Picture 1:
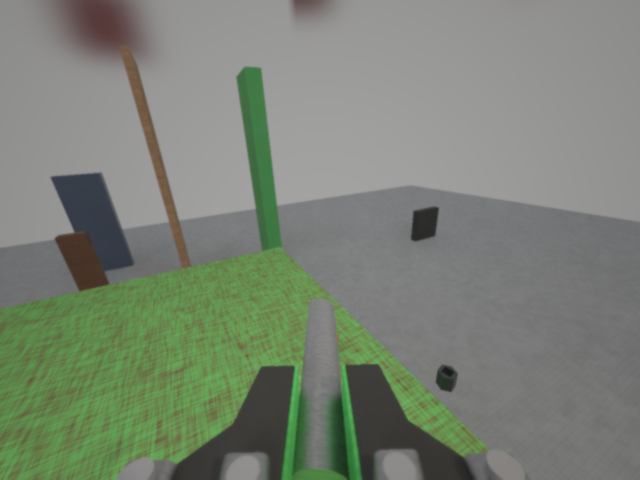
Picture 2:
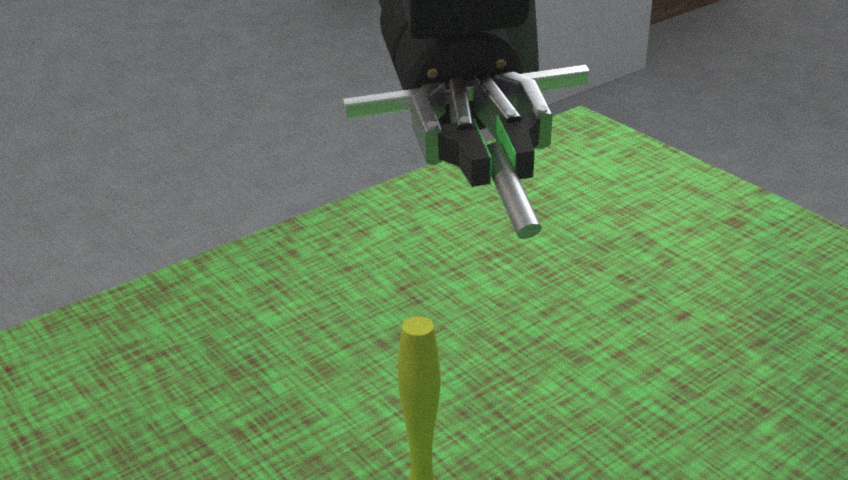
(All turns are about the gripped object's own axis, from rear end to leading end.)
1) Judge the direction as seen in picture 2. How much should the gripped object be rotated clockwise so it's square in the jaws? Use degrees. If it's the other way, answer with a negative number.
15.4
